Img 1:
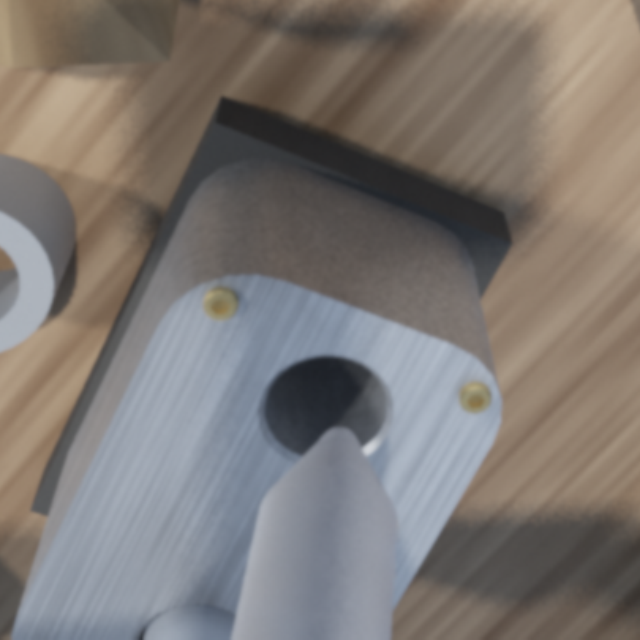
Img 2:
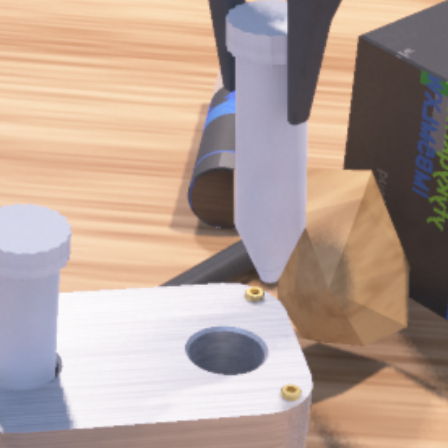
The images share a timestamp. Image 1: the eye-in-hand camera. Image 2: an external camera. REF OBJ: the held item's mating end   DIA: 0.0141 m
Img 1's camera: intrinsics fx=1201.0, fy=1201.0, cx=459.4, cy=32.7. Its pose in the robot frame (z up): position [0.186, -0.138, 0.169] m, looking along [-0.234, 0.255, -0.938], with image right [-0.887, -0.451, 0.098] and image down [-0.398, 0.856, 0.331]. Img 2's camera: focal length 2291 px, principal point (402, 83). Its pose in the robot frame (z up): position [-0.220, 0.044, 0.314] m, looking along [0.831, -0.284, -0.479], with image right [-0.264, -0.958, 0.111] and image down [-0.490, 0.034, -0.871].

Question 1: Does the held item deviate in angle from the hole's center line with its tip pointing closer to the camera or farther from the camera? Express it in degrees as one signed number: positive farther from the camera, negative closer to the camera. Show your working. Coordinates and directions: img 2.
Tip at (269, 278)
50 mm back along its center line: (272, 51)
If it were straight, that would be at (291, 60)
The difference has a component of 7.9 px farther from the camera
At about 2.48 px/mm, that's 7.9 / 2.48 = 3.2 mm
Its tail end leans asin(3.2 / 50) = 4° that way, so its tip points closer to the camera
So: -4

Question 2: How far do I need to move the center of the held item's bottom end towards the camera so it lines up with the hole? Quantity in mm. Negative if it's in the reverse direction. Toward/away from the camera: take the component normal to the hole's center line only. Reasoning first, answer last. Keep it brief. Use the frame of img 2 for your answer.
Img 2: tip at (269, 278), hole at (226, 350)
Img 1: tip at (339, 440), hole at (326, 412)
Let g be the gap along the axis, d the offset away from img 2's camera, and s the offset to the right in img 2
s ≈ 7.2 mm
In img 2 it looks 15.0 mm out along the axis: 0.81 g + 0.58 d - 0.01 s = 15.0
In img 1 it looks 2.9 mm out along the axis: 0.6 g - 0.51 d - 0.62 s = 2.9
Solving: g = 15.7 mm, d = 4.0 mm
So: +4.0

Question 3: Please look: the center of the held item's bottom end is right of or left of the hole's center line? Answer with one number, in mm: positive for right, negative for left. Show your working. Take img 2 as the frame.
Tip at (269, 278), hole at (226, 350)
Gap along the axis ≈ 15.7 mm
Pushed straight in, it lands at (263, 342)
Its miss has a component of 35.5 px right
Scale that way ≈ 4.95 px/mm
Offset = 35.5 / 4.95 = 7.2 mm
So: +7.2

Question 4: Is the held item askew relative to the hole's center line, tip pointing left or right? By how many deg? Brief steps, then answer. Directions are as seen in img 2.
Tip at (269, 278)
50 mm back along its center line: (272, 51)
If it were straight, that would be at (291, 60)
The difference has a component of 20.0 px left
At about 5.27 px/mm, that's 20.0 / 5.27 = 3.8 mm
Its tail end leans asin(3.8 / 50) = 4° that way, so its tip points right
So: right, 4 degrees
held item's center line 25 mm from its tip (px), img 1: (314, 622)
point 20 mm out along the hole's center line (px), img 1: (325, 527)
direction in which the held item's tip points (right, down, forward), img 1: [0.00, -0.35, 0.94]
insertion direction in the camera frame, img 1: [-0.10, -0.33, 0.94]
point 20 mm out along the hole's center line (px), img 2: (234, 267)
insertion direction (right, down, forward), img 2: [-0.11, 0.87, 0.48]
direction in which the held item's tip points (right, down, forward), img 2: [-0.03, 0.90, 0.42]
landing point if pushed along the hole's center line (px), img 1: (339, 357)
